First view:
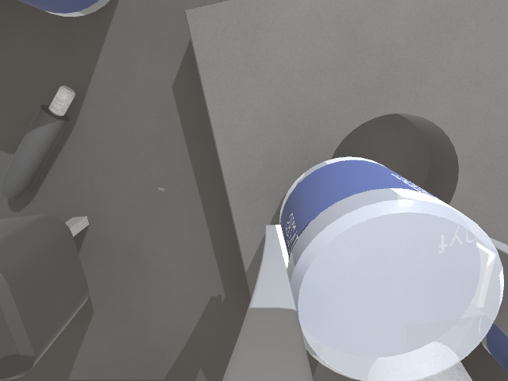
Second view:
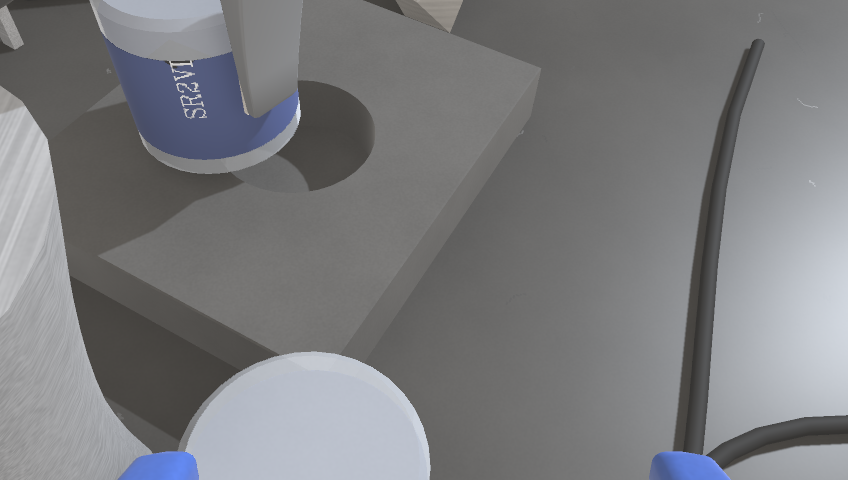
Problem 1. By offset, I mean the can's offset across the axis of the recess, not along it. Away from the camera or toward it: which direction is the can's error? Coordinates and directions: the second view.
Away from the camera.

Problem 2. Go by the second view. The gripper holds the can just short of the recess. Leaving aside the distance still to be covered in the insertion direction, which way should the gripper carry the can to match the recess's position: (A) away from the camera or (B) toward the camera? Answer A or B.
B

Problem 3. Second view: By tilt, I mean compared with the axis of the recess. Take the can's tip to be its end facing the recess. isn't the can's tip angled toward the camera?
yes

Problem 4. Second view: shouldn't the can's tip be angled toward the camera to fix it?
no

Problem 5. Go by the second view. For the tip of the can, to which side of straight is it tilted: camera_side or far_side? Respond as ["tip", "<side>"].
["tip", "camera_side"]

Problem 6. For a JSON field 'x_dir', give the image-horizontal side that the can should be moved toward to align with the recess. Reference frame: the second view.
right
